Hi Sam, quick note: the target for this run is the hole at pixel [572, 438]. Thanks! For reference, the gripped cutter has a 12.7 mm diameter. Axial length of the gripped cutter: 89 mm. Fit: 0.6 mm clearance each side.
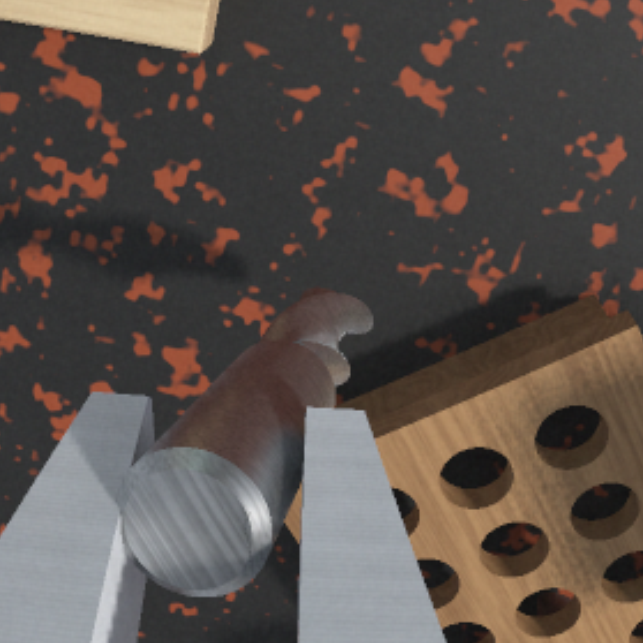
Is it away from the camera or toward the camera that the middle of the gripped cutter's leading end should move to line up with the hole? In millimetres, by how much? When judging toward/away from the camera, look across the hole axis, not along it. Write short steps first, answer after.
Leading end at [337, 310], hole at [572, 438]
Gap along the axis ≈ 4.0 mm
Pushed straight in, it lands at [337, 301]
Its miss has a component of 185.1 px toward the camera
Scale that way ≈ 5.04 px/mm
Offset = 185.1 / 5.04 = 36.7 mm
Answer: Away, 36.7 mm
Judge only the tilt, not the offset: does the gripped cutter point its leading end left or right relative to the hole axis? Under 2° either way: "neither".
Right
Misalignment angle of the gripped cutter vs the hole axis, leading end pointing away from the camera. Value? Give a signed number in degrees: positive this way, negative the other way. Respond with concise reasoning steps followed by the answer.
Leading end at [337, 310]
50 mm back along its center line: [280, 393]
If it were straight, that would be at [331, 481]
The difference has a component of 90.8 px toward the camera
At about 7.51 px/mm, that's 90.8 / 7.51 = 12.1 mm
Its rear end leans asin(12.1 / 50) = 14° that way, so its leading end points away from the camera
Answer: 14
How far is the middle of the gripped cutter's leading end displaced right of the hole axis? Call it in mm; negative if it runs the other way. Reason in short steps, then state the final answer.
Leading end at [337, 310], hole at [572, 438]
Gap along the axis ≈ 4.0 mm
Pushed straight in, it lands at [337, 301]
Its miss has a component of 200.3 px left
Scale that way ≈ 5.74 px/mm
Offset = 200.3 / 5.74 = 34.9 mm
Answer: -34.9
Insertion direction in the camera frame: [-0.09, -0.32, 0.94]
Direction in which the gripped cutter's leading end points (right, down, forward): [0.02, -0.10, 0.99]
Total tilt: 14°
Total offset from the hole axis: 50.7 mm
